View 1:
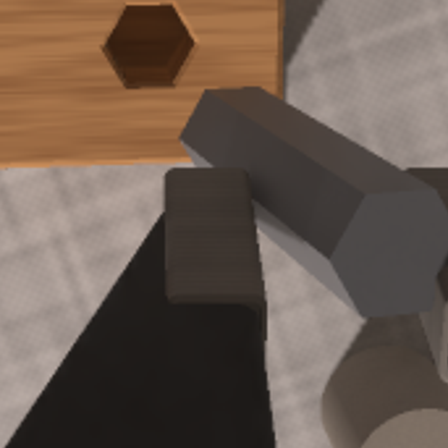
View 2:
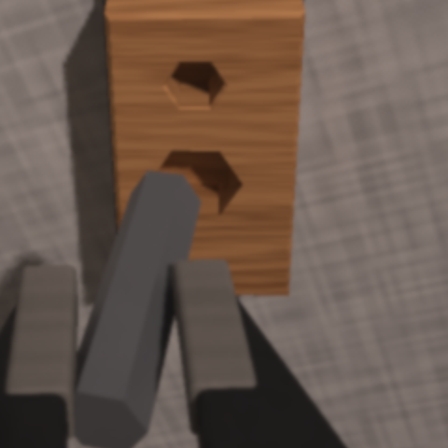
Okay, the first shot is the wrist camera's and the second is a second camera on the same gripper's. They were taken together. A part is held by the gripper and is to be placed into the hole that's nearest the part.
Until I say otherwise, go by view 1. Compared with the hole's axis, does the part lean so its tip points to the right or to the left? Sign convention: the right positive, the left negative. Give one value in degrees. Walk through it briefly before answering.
Tip at (231, 134)
30 mm back along its center line: (321, 199)
If it were straight, that would be at (273, 210)
The difference has a component of 48.5 px to the right
At about 9.9 px/mm, that's 48.5 / 9.9 = 4.9 mm
Its back end leans asin(4.9 / 30) = 9° that way, so its tip points to the left
Answer: -9
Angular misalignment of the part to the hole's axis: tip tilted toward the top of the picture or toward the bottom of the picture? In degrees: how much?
2° down
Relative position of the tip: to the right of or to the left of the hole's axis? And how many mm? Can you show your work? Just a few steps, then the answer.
Tip at (231, 134), hole at (150, 44)
Gap along the axis ≈ 43.6 mm
Pushed straight in, it lands at (190, 60)
Its miss has a component of 39.7 px to the right
Scale that way ≈ 6.8 px/mm
Offset = 39.7 / 6.8 = 5.8 mm
Answer: 5.8 mm right
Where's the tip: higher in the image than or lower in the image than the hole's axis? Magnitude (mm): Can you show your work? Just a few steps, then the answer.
Tip at (231, 134), hole at (150, 44)
Gap along the axis ≈ 43.6 mm
Pushed straight in, it lands at (190, 60)
Its miss has a component of 16.0 px toward the bottom of the picture
Scale that way ≈ 6.72 px/mm
Offset = 16.0 / 6.72 = 2.4 mm
Answer: 2.4 mm lower
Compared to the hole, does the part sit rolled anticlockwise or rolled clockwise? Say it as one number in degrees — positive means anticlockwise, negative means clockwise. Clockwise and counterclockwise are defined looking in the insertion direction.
0
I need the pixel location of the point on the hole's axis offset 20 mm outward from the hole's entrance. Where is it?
(163, 74)
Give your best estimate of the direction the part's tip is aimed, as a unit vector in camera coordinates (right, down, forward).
[-0.26, -0.24, 0.94]
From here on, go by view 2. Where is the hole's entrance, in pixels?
(194, 86)
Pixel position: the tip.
(165, 197)
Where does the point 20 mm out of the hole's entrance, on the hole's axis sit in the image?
(196, 135)
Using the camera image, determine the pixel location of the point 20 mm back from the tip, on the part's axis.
(143, 274)
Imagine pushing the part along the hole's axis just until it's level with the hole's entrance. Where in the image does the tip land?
(169, 77)
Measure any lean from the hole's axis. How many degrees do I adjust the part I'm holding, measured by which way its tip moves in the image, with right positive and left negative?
-9°
